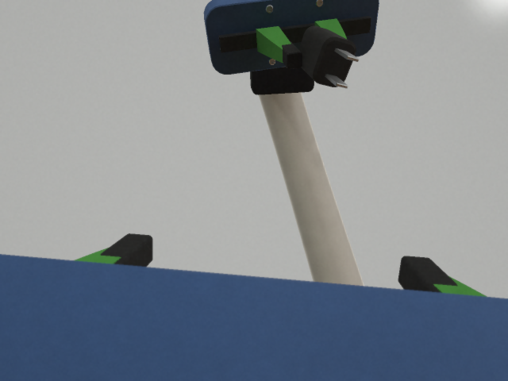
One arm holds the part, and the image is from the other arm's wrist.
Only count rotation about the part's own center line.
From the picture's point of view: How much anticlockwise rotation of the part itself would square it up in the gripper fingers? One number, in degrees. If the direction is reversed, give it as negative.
21
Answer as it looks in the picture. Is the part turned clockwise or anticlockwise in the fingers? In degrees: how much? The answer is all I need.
Clockwise, 21°
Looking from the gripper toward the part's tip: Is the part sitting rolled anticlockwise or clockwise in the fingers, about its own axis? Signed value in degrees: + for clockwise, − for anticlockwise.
-21
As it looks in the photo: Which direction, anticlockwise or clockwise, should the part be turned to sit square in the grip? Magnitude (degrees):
Anticlockwise, 21°
